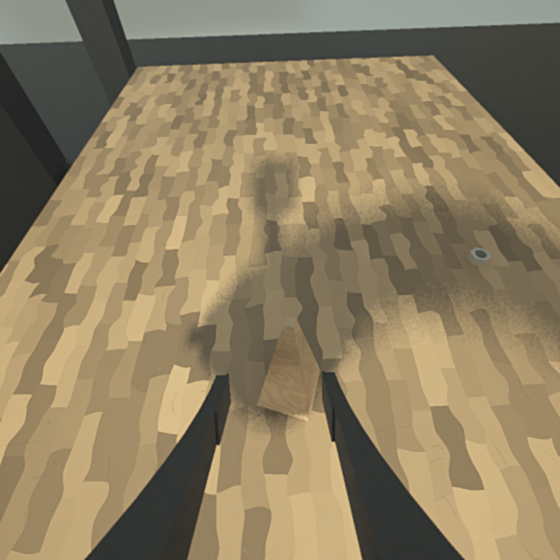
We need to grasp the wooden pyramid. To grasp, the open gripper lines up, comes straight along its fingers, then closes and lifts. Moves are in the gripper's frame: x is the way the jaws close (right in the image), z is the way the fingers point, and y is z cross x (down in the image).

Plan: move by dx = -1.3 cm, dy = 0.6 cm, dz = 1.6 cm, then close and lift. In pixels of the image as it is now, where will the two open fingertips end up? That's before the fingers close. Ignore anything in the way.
[211, 382] and [294, 380]

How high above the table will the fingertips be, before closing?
2.3 cm

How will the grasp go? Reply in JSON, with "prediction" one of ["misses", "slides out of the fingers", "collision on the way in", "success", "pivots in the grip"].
{"prediction": "collision on the way in"}
